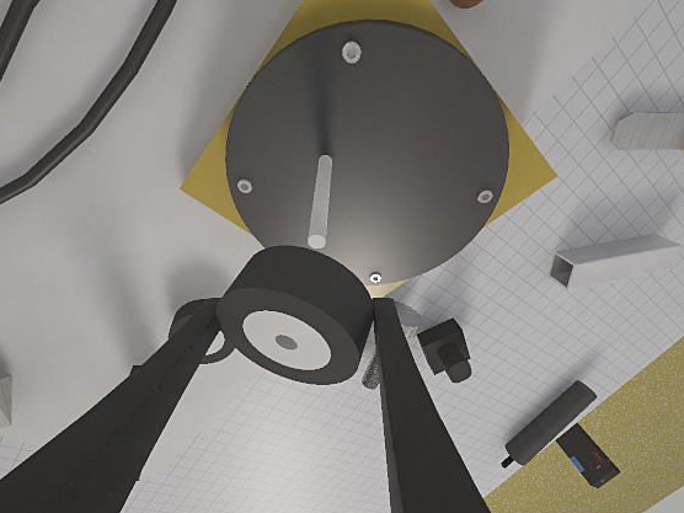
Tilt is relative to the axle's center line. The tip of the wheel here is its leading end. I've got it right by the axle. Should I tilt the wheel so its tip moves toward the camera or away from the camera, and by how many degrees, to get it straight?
Tip away from the camera, 3°
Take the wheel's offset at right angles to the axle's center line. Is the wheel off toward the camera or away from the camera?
away from the camera
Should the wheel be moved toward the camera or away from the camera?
toward the camera
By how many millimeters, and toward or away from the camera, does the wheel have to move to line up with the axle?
0.8 mm toward the camera.
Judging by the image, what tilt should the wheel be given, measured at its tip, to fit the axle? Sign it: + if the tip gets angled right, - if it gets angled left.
-16°
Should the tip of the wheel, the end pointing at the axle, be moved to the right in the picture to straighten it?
No
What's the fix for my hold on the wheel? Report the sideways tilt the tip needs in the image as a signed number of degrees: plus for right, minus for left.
-16°
